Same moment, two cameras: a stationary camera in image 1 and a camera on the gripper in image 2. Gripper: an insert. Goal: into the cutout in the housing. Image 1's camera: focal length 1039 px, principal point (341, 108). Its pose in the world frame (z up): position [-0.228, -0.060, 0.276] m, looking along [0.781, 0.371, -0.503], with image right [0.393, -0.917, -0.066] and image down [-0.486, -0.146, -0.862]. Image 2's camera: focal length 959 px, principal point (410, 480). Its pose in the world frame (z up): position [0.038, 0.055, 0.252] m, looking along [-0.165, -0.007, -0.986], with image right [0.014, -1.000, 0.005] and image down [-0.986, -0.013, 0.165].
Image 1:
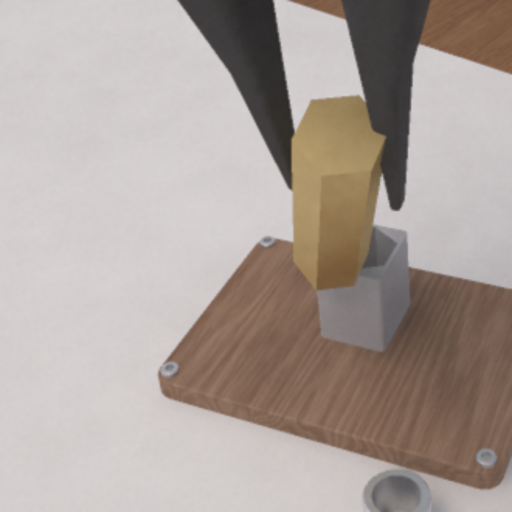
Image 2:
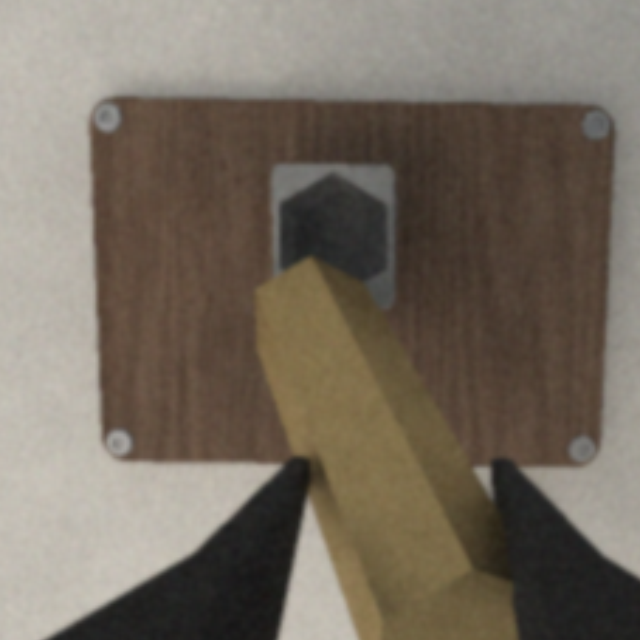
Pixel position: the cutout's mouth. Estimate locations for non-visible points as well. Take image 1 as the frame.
(361, 248)
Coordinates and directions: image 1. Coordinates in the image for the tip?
(331, 256)
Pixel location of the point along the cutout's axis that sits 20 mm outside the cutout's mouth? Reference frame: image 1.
(358, 204)
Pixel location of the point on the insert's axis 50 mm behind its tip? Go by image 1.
(335, 203)
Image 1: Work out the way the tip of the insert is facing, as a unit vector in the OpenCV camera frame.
[-0.04, 0.47, 0.88]
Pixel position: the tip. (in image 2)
(310, 315)
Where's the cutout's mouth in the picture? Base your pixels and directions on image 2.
(333, 236)
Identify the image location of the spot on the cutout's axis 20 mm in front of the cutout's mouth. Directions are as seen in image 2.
(325, 227)
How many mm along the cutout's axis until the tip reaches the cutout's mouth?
7.8 mm
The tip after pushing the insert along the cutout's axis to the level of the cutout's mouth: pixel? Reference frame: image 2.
(313, 315)
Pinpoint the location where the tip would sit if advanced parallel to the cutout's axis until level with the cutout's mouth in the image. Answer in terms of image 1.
(332, 273)
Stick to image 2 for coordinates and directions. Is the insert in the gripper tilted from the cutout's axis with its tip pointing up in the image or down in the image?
Up
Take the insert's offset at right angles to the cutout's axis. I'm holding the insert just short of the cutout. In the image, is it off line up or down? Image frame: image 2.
down
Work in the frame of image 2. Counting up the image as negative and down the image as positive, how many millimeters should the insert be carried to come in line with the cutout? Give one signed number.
-17.3 mm
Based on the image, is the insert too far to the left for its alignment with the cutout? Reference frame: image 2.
Yes
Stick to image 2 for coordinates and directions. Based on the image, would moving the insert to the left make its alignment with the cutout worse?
Yes
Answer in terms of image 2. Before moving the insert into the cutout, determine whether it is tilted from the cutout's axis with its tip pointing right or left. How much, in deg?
Left, 16.6 degrees
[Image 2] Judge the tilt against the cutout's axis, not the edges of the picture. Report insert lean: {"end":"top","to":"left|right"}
{"end":"top","to":"right"}
